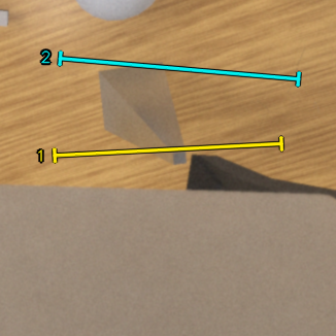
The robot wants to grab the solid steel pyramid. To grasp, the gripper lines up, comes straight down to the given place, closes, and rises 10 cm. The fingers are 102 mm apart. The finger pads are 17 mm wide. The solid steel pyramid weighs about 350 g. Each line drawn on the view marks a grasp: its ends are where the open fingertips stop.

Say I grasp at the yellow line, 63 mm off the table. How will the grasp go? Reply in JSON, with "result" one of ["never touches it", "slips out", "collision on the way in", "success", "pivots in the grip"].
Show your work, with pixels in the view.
Open fingertips: [54, 155] and [281, 143]
Way in: clear.
The fingers overlap it by 19 mm from their tips.
Width at the pads: 12 mm
Once gripped, the pads press on it about 10° from head-on.
Weight: about 350 g
Center of mass: [142, 109], 1 mm horizontally from the middle of where it's gripped
The pads can hold that.
Answer: {"result": "success"}
